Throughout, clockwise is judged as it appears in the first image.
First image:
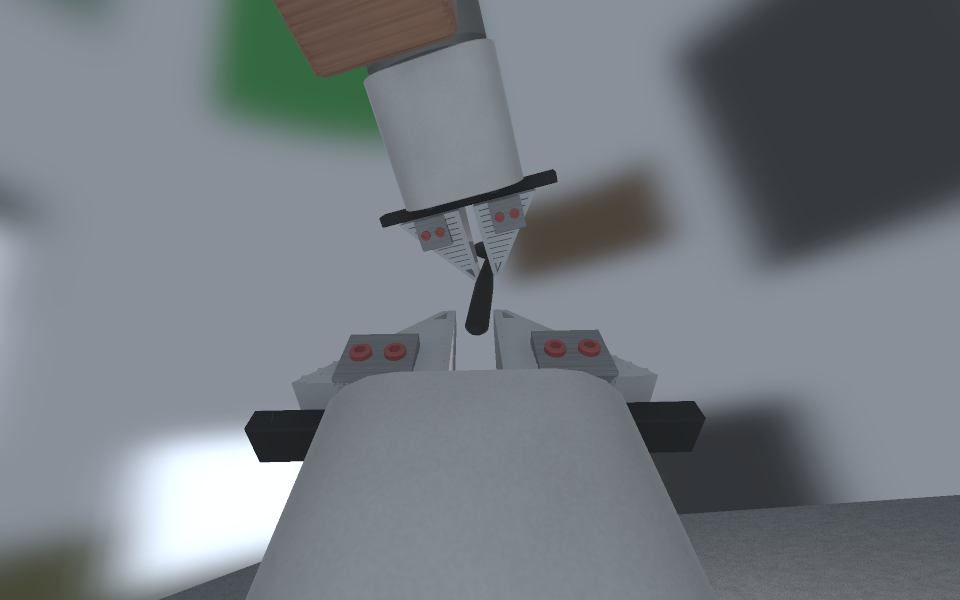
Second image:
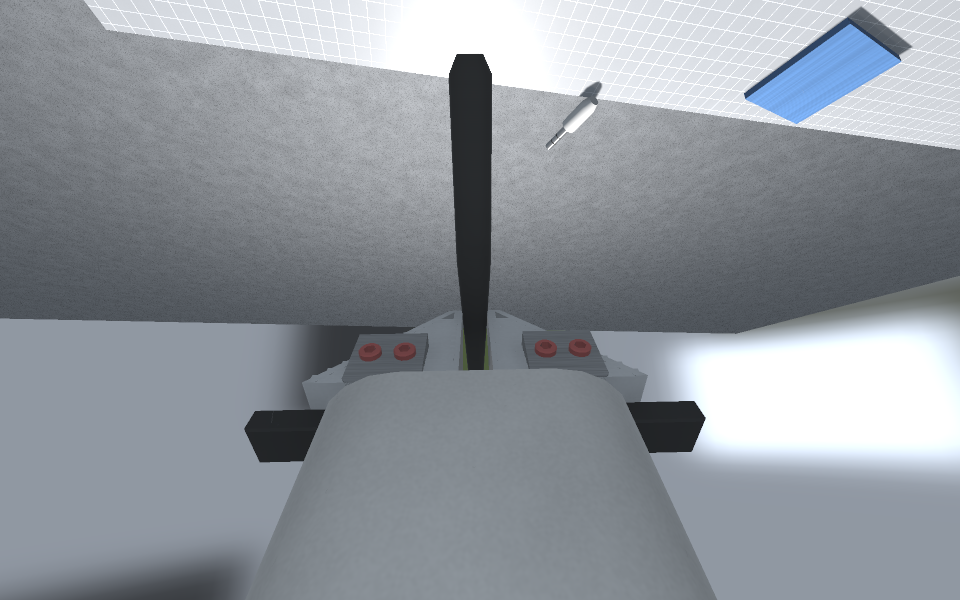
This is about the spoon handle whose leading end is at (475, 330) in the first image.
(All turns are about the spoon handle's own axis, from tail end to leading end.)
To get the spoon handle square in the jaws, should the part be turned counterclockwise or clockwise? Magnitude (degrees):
18 degrees counterclockwise
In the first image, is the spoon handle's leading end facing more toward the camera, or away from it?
Toward
